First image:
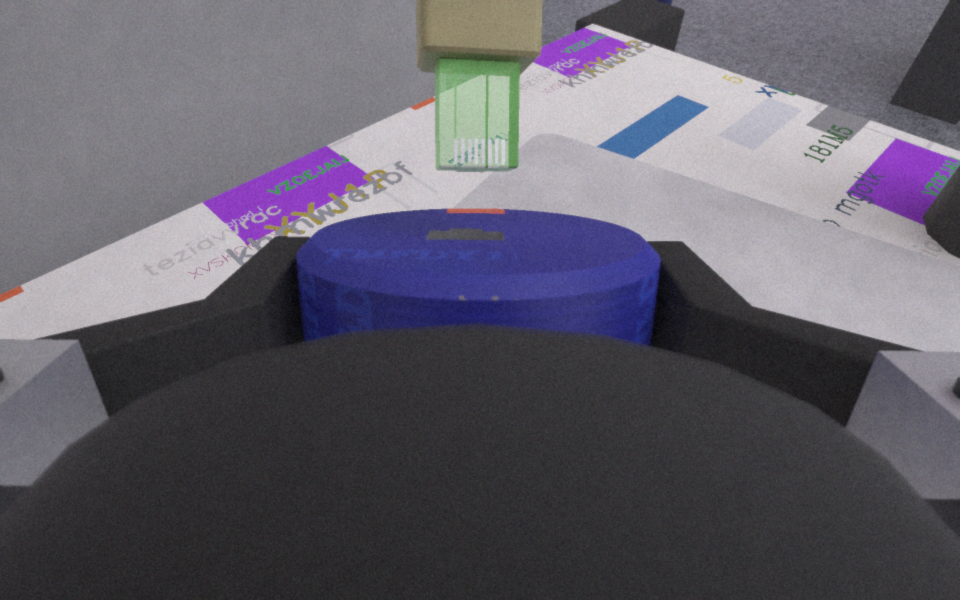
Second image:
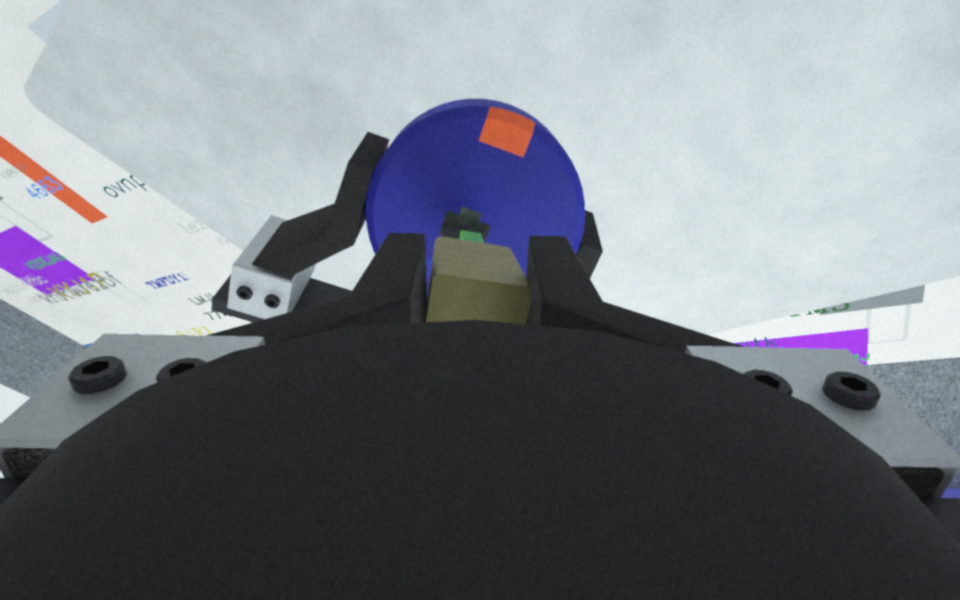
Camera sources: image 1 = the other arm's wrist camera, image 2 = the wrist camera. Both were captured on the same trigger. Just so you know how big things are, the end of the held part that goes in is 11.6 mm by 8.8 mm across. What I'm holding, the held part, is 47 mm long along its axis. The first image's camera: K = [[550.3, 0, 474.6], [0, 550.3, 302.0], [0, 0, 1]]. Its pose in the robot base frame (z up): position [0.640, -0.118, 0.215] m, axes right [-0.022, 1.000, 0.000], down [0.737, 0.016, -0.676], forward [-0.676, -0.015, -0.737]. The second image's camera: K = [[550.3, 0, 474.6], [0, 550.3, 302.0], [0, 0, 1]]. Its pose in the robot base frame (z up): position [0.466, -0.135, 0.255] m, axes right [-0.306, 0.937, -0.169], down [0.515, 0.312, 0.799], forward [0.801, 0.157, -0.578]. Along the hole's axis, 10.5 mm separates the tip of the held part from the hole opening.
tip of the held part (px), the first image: (475, 169)
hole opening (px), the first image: (465, 235)
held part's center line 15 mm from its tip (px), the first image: (476, 64)
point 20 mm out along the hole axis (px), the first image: (466, 103)
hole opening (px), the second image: (464, 230)
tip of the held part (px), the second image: (467, 253)
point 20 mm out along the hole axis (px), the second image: (463, 258)
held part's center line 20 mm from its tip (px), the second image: (470, 273)
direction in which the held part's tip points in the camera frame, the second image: [-0.05, -0.30, 0.95]
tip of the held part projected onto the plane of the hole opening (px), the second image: (467, 238)
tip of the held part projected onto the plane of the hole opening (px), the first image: (475, 237)
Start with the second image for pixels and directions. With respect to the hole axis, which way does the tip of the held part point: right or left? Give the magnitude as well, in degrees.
2° left
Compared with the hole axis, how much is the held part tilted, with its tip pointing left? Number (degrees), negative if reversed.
+2
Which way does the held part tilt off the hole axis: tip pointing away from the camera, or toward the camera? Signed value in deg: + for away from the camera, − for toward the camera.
+9
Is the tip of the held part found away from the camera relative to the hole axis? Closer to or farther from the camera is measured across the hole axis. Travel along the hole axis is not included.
yes
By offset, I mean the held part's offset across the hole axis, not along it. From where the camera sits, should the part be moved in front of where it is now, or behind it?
in front
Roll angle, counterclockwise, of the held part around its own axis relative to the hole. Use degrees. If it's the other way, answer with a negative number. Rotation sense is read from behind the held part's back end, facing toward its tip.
+10
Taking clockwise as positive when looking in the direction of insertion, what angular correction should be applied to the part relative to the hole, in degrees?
10°
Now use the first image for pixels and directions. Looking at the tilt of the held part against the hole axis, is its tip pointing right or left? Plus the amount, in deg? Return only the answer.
0°
